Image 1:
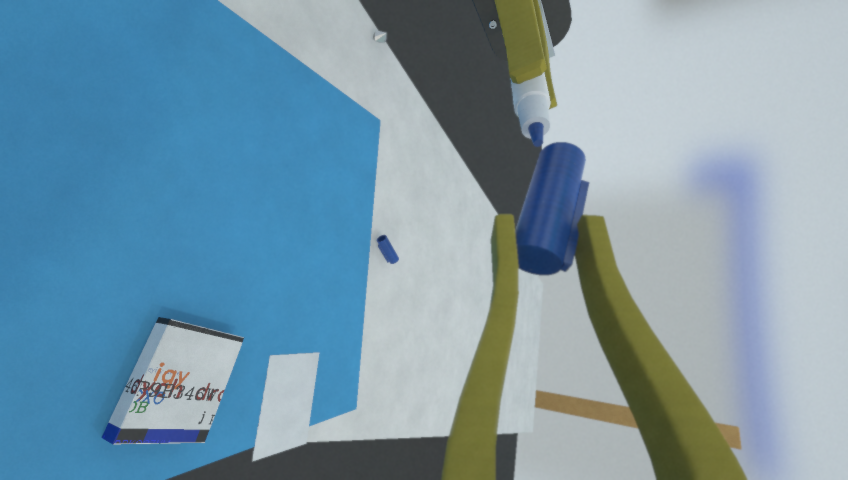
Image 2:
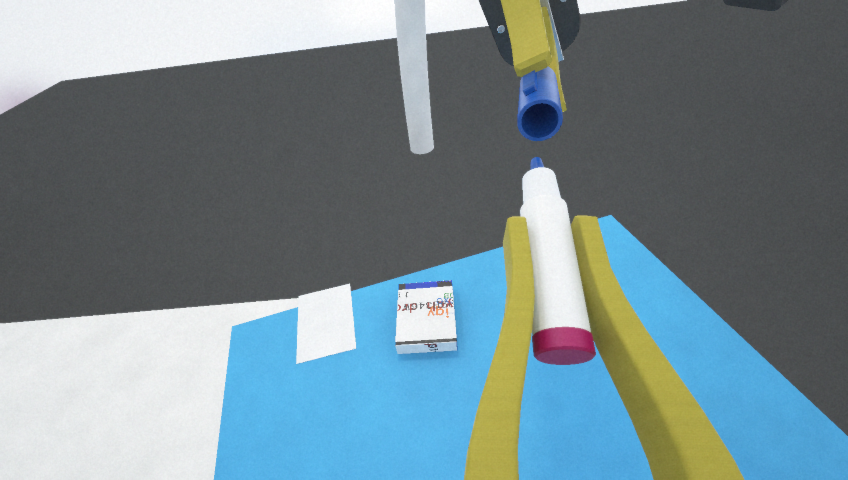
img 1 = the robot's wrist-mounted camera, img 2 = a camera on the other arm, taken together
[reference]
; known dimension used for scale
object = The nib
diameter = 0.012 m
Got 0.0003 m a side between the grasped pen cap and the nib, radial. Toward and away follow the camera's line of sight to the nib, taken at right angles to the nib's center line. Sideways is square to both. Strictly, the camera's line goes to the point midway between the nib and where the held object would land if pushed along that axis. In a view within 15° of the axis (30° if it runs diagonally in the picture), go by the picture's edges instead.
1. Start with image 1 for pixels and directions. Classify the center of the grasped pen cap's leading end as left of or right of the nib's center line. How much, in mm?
right, 6.9 mm
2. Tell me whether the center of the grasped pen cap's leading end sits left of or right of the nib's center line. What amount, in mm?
right, 6.9 mm
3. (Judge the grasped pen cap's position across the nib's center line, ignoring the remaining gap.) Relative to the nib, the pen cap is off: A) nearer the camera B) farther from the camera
A
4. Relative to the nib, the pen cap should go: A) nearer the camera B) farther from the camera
B
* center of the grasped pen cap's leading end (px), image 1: (561, 158)
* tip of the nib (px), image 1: (538, 143)
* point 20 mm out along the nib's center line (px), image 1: (544, 182)
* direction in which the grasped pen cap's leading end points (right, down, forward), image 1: [0.37, -0.79, 0.49]
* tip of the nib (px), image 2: (536, 160)
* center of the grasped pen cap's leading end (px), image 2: (539, 121)
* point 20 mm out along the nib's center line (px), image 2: (530, 123)
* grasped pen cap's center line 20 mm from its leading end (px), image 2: (538, 101)
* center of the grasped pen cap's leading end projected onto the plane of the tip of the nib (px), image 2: (543, 145)
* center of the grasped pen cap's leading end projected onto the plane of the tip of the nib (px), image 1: (556, 134)
